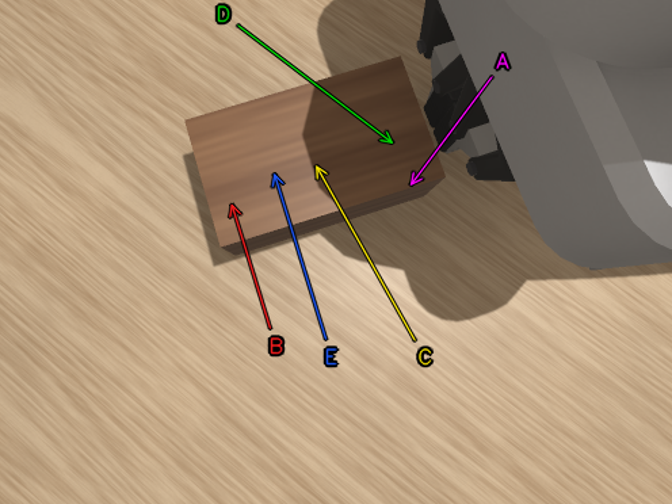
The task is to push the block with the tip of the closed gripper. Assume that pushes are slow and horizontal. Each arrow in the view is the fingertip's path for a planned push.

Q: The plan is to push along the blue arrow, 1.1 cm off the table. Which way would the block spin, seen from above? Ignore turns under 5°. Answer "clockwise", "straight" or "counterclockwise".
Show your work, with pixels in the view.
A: The push goes from [325, 339] to [274, 174].
In the view, it goes mostly up.
The center of mass is at [313, 161].
The push's line passes left of the center of mass.
Pushing up, left of the center of mass, turns it clockwise.
Answer: clockwise
